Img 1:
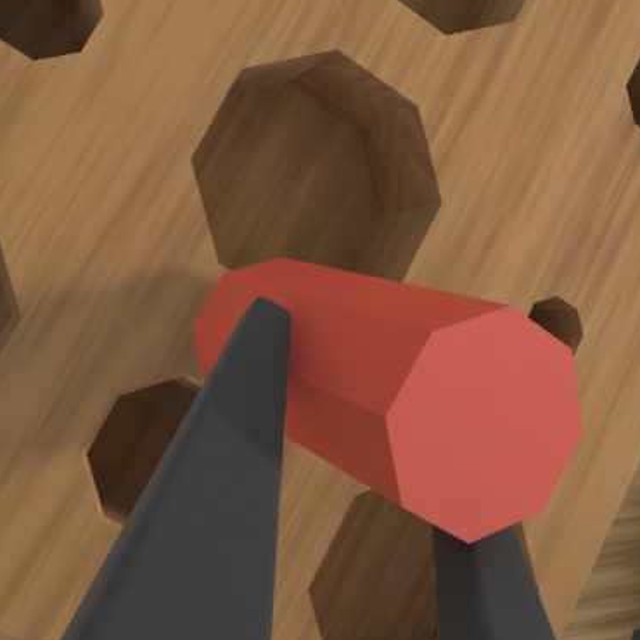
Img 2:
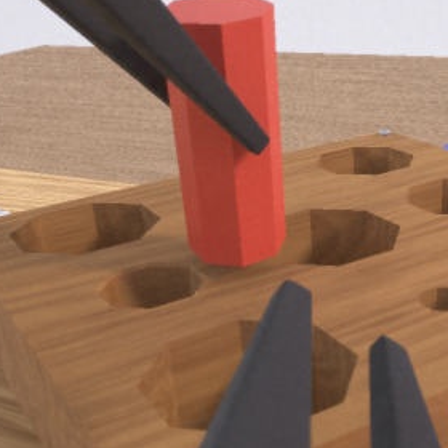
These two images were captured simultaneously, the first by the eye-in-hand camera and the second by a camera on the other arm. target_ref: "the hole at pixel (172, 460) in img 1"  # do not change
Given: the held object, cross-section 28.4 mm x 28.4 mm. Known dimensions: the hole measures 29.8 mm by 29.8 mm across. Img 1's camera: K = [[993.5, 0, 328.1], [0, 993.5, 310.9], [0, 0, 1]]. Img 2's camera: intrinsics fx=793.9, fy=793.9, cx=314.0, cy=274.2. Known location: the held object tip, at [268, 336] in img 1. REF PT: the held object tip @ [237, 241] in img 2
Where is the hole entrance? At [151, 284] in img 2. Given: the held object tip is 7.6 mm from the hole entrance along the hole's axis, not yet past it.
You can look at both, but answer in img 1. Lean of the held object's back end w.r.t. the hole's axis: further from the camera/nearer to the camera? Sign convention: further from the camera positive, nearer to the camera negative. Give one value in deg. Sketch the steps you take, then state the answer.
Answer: If it were straight, the held object would be seen about 17° from end-on
It's seen about 25° from end-on
Its back end leans 25 - 17 = 8° further from the camera, so its tip points nearer to the camera
Answer: 8

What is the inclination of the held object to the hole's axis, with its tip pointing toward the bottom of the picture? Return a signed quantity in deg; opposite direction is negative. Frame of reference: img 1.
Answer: -5

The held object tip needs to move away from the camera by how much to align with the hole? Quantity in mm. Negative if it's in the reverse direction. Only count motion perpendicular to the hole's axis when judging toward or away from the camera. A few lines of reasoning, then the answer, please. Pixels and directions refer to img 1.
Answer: Img 1: tip at [268, 336], hole at [172, 460]
Img 2: tip at [237, 241], hole at [151, 284]
Let g be the gap along the axis, d the offset away from img 1's camera, and s the offset downward in img 1
s ≈ -28.0 mm
In img 1 it looks 1.6 mm out along the axis: 0.25 g + 0.93 d + 0.28 s = 1.6
In img 2 it looks 9.5 mm out along the axis: 0.91 g - 0.36 d - 0.19 s = 9.5
Solving: g = 7.8 mm, d = 8.1 mm
Answer: -8.1

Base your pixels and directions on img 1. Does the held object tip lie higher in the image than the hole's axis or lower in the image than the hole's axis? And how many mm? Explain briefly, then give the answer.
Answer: Tip at [268, 336], hole at [172, 460]
Gap along the axis ≈ 7.6 mm
Pushed straight in, it lands at [256, 335]
Its miss has a component of 144.9 px toward the top of the picture
Scale that way ≈ 5.17 px/mm
Offset = 144.9 / 5.17 = 28.0 mm
Answer: 28.0 mm higher
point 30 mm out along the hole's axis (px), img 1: [210, 486]
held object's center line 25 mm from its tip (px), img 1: [325, 359]
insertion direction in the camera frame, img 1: [-0.36, 0.00, 0.93]
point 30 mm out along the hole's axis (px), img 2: [137, 190]
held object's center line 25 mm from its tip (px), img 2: [231, 169]
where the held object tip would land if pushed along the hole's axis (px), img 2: [240, 262]
